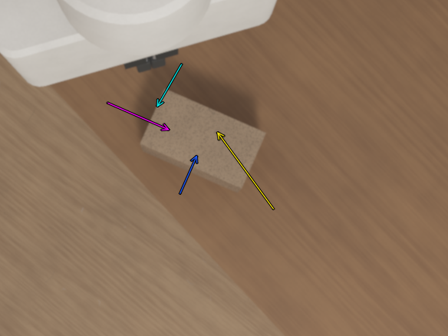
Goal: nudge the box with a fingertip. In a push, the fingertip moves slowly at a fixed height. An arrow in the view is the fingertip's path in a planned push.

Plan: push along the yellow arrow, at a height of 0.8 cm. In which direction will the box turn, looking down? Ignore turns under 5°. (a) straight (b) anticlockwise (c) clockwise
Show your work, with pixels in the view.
The push goes from (273, 208) to (217, 132).
In the view, it goes mostly up.
The center of mass is at (202, 142).
The push's line passes right of the center of mass.
Pushing up, right of the center of mass, turns it counterclockwise.
Answer: b
